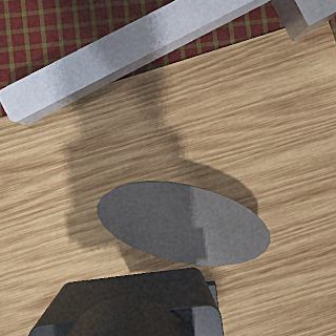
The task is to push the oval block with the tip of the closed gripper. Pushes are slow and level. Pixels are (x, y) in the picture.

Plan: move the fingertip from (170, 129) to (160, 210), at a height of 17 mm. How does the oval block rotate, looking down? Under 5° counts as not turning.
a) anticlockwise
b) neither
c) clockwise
a
